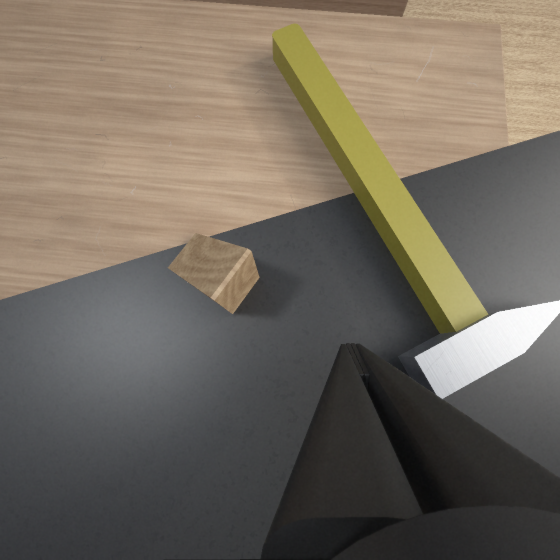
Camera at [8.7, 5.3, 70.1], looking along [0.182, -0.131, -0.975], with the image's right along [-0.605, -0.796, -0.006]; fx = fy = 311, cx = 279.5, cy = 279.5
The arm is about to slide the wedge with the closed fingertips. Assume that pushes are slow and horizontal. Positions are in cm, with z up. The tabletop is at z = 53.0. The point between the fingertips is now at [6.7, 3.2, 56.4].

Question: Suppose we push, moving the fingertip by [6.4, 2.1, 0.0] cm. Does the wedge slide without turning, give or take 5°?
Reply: Yes.

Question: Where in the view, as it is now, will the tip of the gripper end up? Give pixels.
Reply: [223, 271]
